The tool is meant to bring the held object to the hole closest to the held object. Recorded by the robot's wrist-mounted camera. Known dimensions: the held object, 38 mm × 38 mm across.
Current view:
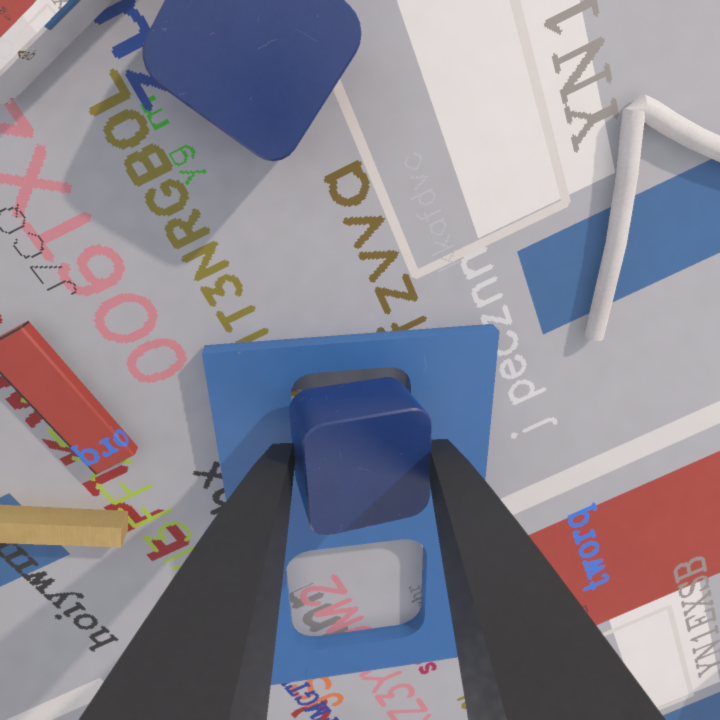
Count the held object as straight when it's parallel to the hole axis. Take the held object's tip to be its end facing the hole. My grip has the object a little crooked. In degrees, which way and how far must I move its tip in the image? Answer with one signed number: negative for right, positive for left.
-9°
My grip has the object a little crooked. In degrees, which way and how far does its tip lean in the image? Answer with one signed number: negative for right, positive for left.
9°
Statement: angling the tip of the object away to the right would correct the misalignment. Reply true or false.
true
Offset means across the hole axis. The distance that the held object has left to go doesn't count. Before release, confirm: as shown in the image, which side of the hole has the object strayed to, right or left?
Left
